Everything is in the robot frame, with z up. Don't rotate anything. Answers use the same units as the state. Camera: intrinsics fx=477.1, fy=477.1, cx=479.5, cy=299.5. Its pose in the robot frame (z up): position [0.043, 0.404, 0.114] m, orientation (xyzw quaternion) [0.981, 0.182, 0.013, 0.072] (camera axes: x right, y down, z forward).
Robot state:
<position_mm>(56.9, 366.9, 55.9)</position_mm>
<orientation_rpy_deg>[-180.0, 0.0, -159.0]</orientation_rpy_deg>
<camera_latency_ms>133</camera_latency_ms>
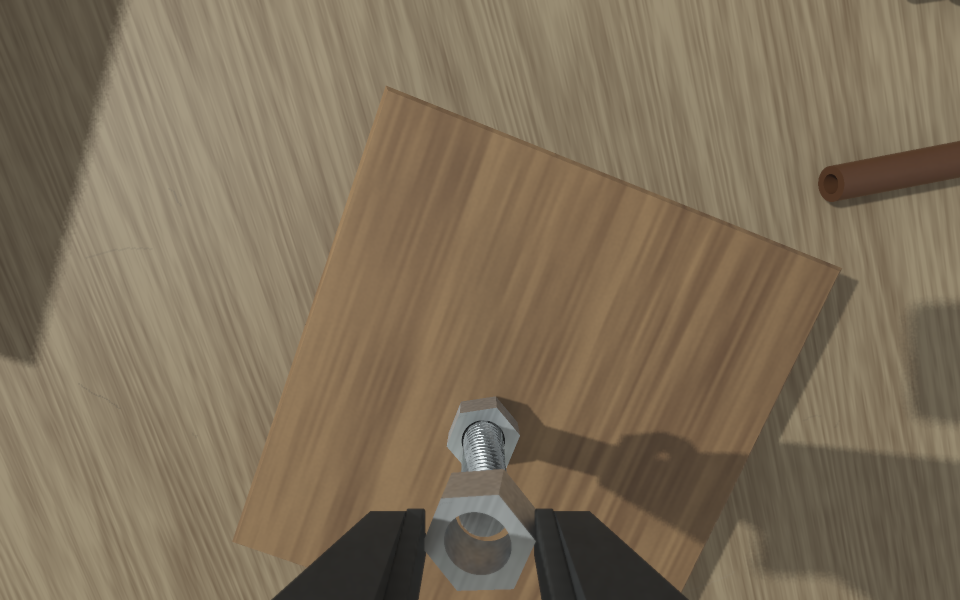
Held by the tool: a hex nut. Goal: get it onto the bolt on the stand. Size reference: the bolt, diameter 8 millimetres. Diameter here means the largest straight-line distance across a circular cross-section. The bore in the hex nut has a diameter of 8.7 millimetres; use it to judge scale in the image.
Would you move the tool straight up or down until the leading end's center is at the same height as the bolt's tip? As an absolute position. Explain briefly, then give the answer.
Now at (56.9, 366.9, 55.9)
Move by (0.0, 0.0, -3.3)
x: 56.9 + 0.0 = 56.9
y: 366.9 + 0.0 = 366.9
z: 55.9 - 3.3 = 52.6
So: (56.9, 366.9, 52.6)
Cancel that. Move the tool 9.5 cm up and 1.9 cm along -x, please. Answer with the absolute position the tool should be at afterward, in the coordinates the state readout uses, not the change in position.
(37.9, 366.9, 150.9)
